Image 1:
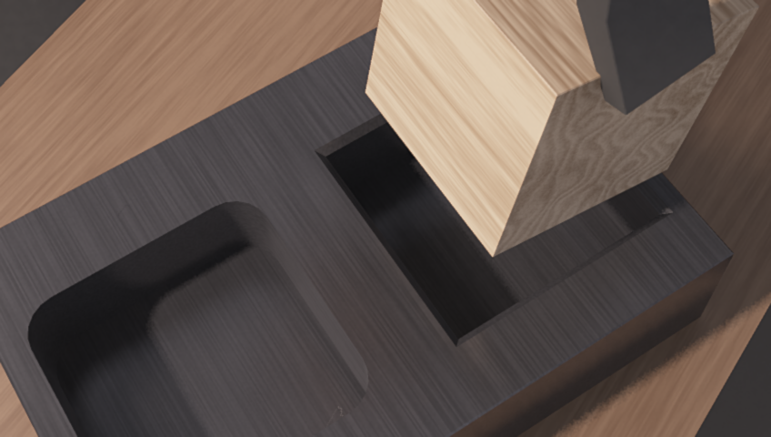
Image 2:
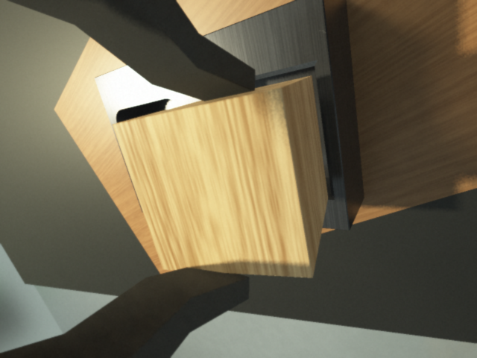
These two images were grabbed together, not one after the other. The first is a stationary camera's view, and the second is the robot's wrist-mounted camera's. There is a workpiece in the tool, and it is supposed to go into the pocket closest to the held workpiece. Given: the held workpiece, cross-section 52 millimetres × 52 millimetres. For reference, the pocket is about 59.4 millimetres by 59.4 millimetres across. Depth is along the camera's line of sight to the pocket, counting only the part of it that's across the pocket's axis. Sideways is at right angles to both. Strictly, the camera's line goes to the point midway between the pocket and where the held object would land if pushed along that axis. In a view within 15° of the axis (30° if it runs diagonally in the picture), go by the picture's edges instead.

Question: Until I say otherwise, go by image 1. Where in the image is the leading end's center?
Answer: (516, 131)
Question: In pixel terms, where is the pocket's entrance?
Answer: (490, 180)
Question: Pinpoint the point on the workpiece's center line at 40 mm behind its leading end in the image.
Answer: (560, 11)
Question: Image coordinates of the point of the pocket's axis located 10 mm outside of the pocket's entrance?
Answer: (492, 159)
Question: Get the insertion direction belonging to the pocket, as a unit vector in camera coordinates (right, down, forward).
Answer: [0.03, 0.47, 0.88]
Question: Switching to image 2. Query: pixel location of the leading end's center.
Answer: (261, 148)
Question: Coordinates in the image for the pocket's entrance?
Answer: (264, 141)
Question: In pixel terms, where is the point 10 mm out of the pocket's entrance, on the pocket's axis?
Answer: (254, 146)
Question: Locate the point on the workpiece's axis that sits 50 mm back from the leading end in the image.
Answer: (215, 192)
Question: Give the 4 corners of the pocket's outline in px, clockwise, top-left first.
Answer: (204, 92), (313, 66), (330, 196), (229, 193)
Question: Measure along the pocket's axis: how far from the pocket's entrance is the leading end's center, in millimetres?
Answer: 16.0 mm
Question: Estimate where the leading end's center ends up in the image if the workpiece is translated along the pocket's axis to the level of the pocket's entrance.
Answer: (276, 139)
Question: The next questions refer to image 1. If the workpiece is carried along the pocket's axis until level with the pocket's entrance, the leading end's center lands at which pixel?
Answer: (511, 166)
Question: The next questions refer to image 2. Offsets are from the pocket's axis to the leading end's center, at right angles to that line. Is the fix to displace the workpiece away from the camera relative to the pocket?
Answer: Yes
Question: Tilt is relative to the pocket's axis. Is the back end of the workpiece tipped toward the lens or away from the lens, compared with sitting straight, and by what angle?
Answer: Toward the lens, 10.5°
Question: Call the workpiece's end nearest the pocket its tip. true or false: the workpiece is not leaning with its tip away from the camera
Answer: false
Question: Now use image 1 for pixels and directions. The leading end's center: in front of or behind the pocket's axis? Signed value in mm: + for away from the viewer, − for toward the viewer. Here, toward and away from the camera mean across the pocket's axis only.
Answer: +4.9
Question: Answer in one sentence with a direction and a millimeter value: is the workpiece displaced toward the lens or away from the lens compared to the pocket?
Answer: It is displaced 4.9 mm away from the lens.
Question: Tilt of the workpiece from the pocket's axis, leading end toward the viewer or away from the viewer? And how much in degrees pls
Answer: Toward, 7.6 deg
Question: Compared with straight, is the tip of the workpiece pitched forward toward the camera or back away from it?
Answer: The tip is pitched forward toward the camera.
